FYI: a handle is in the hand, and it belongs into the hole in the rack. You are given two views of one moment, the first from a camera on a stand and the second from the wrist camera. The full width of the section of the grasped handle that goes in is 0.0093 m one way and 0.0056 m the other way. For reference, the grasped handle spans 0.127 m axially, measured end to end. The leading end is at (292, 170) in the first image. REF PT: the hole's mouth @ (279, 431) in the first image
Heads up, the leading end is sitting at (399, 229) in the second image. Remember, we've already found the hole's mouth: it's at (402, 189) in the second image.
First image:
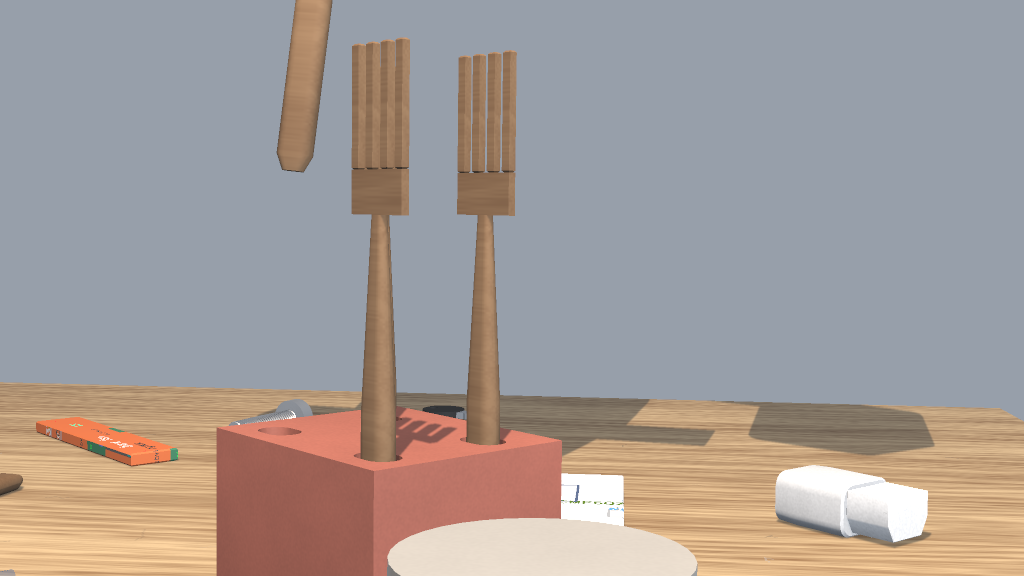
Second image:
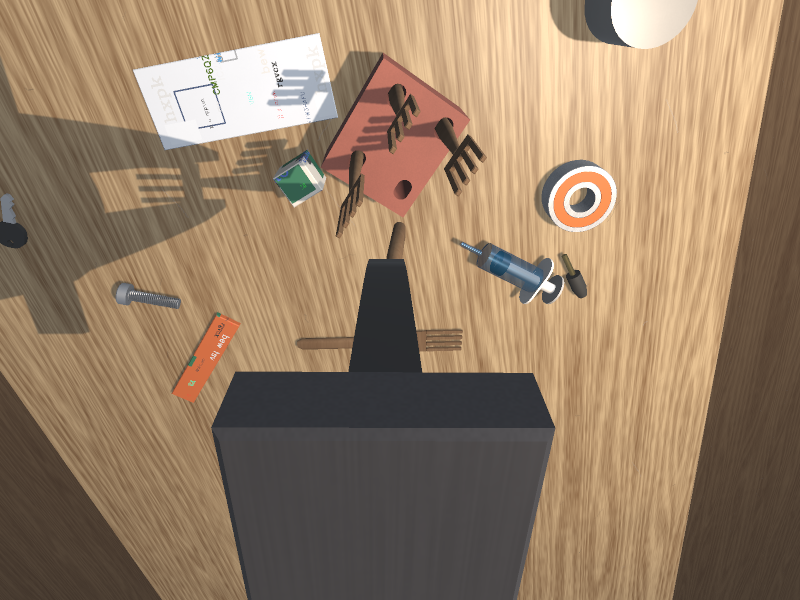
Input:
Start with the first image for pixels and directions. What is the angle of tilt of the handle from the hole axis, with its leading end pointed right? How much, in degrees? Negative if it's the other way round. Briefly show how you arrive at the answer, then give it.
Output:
Leading end at (292, 170)
30 mm back along its center line: (307, 50)
If it were straight, that would be at (293, 48)
The difference has a component of 14.9 px right
At about 4.12 px/mm, that's 14.9 / 4.12 = 3.6 mm
Its tail end leans asin(3.6 / 30) = 7° that way, so its leading end points left
Answer: -7

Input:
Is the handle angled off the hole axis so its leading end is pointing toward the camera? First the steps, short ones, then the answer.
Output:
Leading end at (292, 170)
30 mm back along its center line: (307, 50)
If it were straight, that would be at (293, 48)
The difference has a component of 0.7 px away from the camera
At about 0.47 px/mm, that's 0.7 / 0.47 = 1.5 mm
Its tail end leans asin(1.5 / 30) = 3° that way, so its leading end points toward the camera
Answer: Yes

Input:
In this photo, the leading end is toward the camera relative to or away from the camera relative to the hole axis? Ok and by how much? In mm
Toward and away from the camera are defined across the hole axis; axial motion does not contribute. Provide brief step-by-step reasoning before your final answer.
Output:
The first image: leading end at (292, 170), hole at (279, 431)
The second image: leading end at (399, 229), hole at (402, 189)
Let g be the gap along the axis, d the offset away from the first image's camera, and s the offset to the right in the first image
s ≈ 3.1 mm
In the first image it looks 63.8 mm out along the axis: 0.98 g + 0.18 d = 63.8
In the second image it looks -3.9 mm across the axis (right is positive): -0.96 d - 0.28 s = -3.9
Solving: g = 64.5 mm, d = 3.2 mm
Answer: 3.2 mm away

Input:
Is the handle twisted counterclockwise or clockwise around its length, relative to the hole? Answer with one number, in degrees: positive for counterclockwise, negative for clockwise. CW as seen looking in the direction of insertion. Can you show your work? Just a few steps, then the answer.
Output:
Across its leading end, its midline runs from (282, 169) to (303, 172)
Matched to the hole, that would run from (286, 170) to (298, 171)
So it's rolled about 34° counterclockwise
Answer: 34
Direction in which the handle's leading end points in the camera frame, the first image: [-0.12, 0.99, -0.01]
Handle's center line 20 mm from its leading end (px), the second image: (397, 242)
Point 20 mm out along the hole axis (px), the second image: (404, 201)
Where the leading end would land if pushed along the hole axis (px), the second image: (395, 187)
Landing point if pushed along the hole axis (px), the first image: (292, 428)
